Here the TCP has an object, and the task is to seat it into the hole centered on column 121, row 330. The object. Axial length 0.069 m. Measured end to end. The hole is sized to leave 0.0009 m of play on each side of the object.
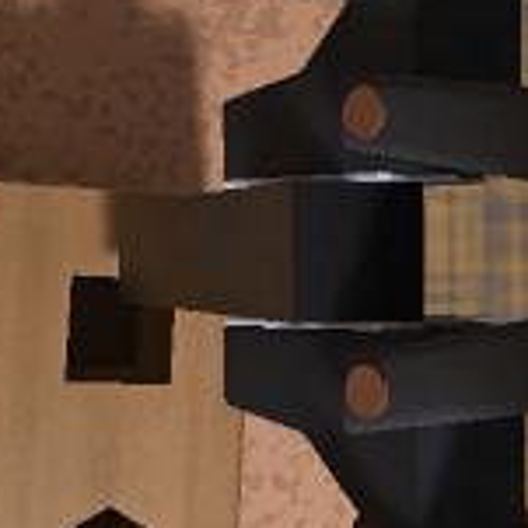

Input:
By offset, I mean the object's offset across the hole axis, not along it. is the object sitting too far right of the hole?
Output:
yes
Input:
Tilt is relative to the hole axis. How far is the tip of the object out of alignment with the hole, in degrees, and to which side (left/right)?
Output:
4 degrees, left
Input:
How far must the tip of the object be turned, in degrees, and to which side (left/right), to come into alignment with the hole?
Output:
4 degrees, right
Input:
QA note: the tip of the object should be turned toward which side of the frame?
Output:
Right
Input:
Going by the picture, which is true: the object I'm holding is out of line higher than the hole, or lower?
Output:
higher
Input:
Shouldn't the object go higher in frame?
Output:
No
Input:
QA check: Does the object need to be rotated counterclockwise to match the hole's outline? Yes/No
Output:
No
